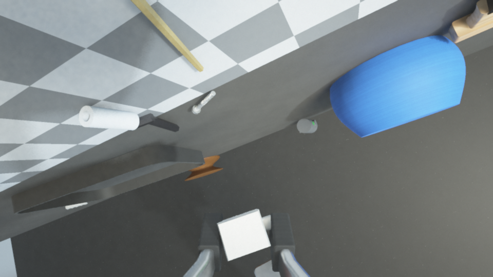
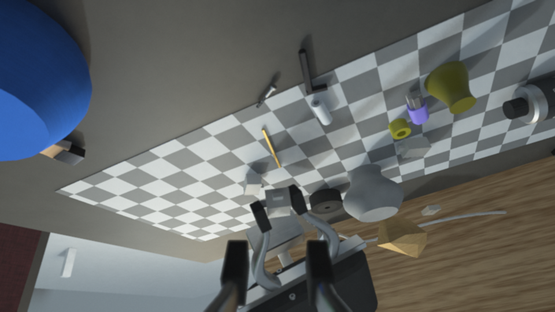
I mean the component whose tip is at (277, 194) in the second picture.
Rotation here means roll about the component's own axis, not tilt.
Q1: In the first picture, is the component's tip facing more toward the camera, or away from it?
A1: away

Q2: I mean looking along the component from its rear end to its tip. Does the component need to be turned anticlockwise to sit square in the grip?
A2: no
